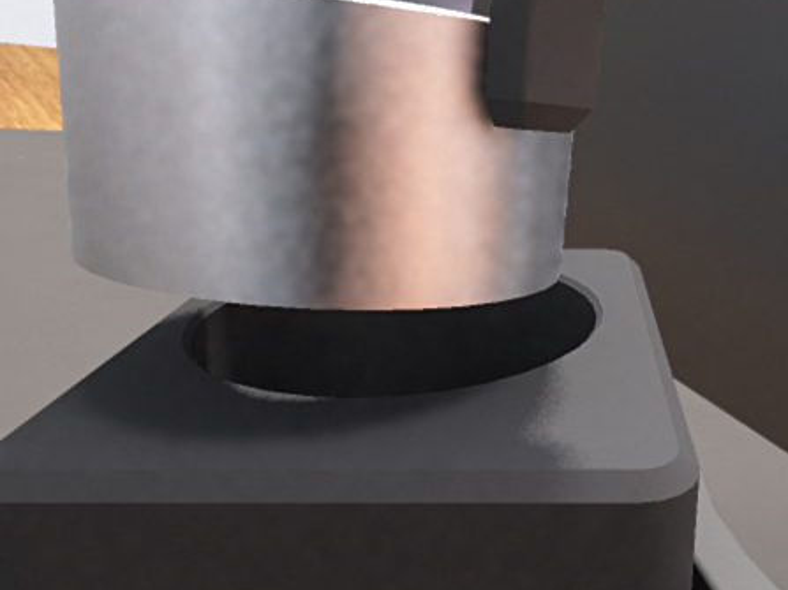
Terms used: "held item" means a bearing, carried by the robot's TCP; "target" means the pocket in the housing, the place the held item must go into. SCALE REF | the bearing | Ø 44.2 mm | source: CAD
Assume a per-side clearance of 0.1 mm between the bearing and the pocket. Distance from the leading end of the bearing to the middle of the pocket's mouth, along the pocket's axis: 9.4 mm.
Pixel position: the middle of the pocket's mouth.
(401, 310)
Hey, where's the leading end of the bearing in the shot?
(335, 254)
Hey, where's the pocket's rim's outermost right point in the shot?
(589, 294)
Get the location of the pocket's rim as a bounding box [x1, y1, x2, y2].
[189, 256, 595, 393]
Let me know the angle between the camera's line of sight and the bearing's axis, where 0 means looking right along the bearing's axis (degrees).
80 deg
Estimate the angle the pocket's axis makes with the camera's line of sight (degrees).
71 deg
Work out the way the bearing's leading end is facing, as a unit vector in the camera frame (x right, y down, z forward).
[-0.09, 0.96, 0.27]
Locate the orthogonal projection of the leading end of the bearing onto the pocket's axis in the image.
(394, 229)
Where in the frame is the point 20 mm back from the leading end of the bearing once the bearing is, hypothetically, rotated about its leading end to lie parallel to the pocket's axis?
(311, 35)
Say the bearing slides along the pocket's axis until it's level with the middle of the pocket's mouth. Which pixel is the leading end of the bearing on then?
(344, 343)
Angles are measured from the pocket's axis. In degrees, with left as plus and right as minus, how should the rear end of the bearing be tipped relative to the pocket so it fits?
+7°
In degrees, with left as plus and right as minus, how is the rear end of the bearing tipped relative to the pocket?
-7°
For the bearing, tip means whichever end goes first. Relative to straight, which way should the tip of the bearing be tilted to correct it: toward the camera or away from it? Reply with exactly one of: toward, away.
away
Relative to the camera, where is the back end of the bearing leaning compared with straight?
Away from the camera
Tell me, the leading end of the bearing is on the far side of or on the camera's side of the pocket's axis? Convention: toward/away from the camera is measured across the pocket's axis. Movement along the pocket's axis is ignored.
camera's side
